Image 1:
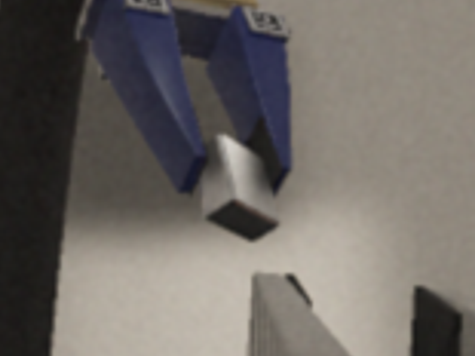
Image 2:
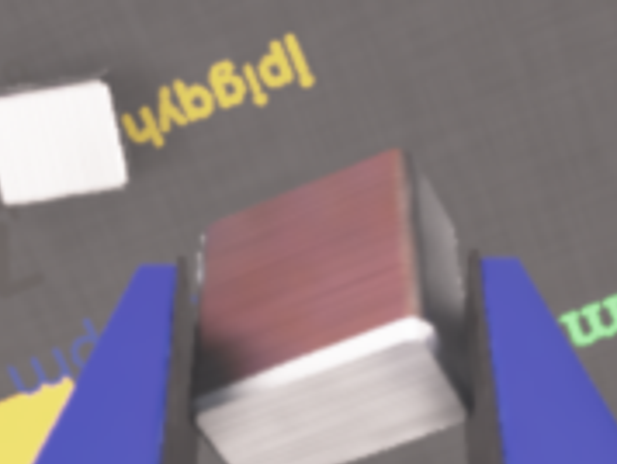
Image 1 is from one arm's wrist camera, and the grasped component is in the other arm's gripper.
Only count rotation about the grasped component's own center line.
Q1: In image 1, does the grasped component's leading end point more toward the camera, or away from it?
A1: toward
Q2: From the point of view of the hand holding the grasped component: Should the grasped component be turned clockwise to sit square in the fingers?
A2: yes
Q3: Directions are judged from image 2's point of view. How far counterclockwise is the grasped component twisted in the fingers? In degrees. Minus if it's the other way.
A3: 25
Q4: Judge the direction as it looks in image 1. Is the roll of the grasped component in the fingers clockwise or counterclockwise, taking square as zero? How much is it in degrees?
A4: 25 degrees clockwise
